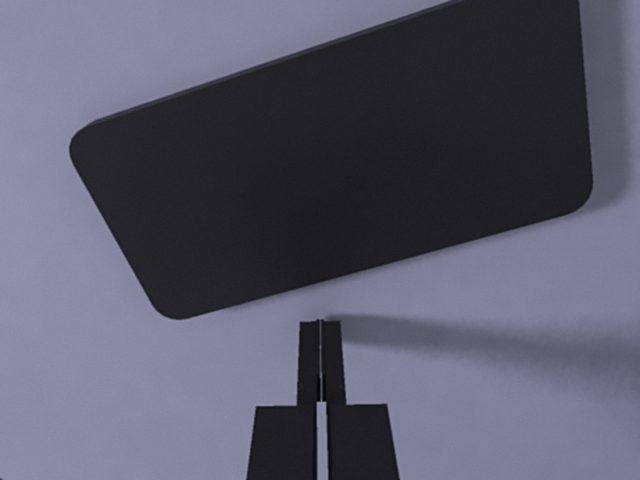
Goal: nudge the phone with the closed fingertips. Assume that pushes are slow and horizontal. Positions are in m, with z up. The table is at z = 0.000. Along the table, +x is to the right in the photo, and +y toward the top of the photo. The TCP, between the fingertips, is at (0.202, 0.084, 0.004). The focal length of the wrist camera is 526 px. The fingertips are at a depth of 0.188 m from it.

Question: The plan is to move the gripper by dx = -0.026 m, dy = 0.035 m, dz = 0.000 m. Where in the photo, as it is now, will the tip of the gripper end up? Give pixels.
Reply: (241, 245)

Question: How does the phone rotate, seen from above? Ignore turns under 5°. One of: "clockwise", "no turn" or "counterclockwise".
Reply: clockwise

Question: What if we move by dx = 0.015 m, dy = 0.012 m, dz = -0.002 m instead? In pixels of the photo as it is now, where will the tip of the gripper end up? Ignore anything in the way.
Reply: (362, 300)
